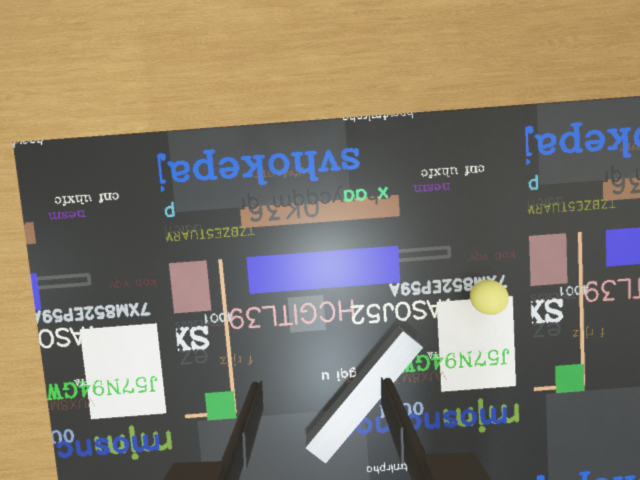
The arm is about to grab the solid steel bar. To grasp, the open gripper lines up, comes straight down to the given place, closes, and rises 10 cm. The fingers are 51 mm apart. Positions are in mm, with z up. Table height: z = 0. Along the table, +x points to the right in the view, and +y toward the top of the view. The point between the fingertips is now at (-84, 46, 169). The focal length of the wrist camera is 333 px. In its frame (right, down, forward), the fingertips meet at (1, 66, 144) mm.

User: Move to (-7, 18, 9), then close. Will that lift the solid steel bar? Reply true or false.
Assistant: false

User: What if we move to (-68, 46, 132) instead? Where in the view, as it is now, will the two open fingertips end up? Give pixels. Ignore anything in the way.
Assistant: (301, 359) and (395, 356)

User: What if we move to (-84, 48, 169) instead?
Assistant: (262, 391) and (380, 387)
